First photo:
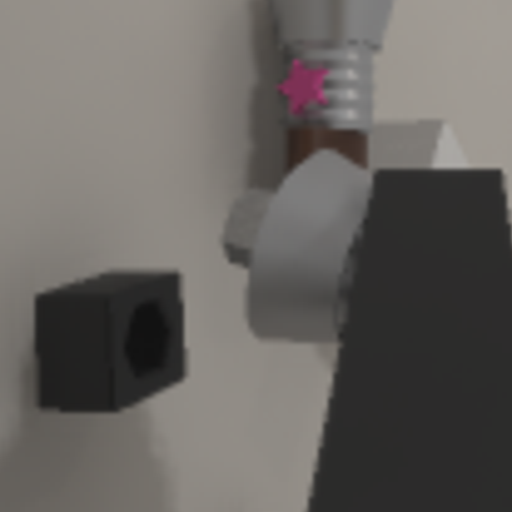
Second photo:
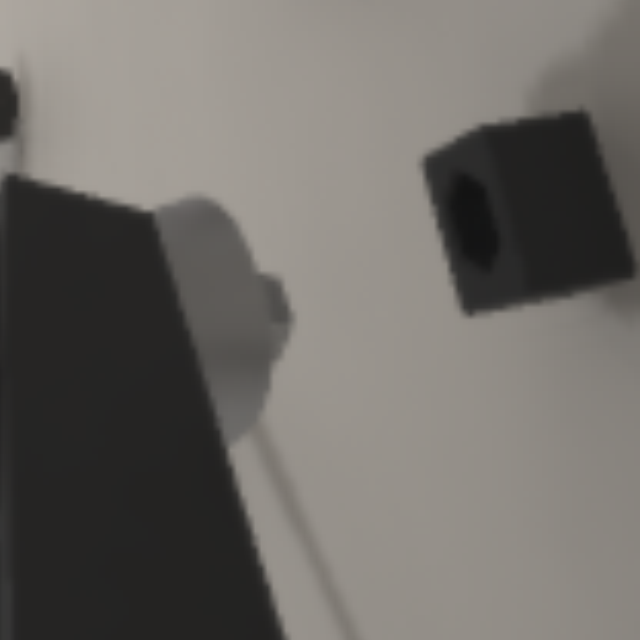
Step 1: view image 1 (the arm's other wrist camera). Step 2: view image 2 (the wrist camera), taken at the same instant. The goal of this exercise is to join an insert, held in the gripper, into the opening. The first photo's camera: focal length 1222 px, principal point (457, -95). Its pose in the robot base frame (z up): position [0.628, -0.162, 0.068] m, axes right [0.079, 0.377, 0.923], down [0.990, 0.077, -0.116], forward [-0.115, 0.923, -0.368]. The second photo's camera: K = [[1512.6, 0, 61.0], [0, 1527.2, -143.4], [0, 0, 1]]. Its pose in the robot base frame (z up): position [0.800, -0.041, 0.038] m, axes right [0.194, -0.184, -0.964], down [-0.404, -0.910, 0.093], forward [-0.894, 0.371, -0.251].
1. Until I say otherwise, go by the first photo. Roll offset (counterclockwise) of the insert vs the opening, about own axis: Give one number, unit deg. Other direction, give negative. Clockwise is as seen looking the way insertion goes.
+15

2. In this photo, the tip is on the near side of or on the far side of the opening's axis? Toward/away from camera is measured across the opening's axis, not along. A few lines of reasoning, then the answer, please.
The first photo: tip at (239, 223), opening at (149, 339)
The second photo: tip at (266, 315), opening at (470, 223)
Let g be the gap along the axis, d the offset away from the first photo's camera, and s the offset downward in the first photo
s ≈ -13.9 mm
In the first photo it looks 9.5 mm out along the axis: 0.81 g + 0.59 d + 0.03 s = 9.5
In the second photo it looks 5.5 mm across the axis (down is positive): -1.0 d + 0.09 s = 5.5
Solving: g = 17.2 mm, d = -6.8 mm
Answer: Near side

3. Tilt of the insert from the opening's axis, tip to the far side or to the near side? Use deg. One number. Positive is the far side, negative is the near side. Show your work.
If it were straight, the insert would be seen about 58° from end-on
It's seen about 65° from end-on
Its tail end leans 65 - 58 = 7° to the far side, so its tip points to the near side
Answer: -7

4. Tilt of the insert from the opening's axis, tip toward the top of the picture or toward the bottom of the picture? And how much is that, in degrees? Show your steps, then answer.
Tip at (239, 223)
10 mm back along its center line: (311, 246)
If it were straight, that would be at (311, 222)
The difference has a component of 24.4 px toward the bottom of the picture
At about 8.63 px/mm, that's 24.4 / 8.63 = 2.8 mm
Its tail end leans asin(2.8 / 10) = 16° that way, so its tip points toward the top of the picture
Answer: Up, 16°
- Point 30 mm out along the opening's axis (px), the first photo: (356, 342)
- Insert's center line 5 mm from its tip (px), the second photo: (226, 318)
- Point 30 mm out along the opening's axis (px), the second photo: (177, 273)
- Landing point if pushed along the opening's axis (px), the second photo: (418, 287)
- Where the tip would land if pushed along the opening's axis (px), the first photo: (125, 226)

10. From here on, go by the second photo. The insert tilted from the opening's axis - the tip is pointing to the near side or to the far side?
Far side

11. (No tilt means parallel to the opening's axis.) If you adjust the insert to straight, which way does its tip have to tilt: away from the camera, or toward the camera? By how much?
Toward the camera, 17 degrees
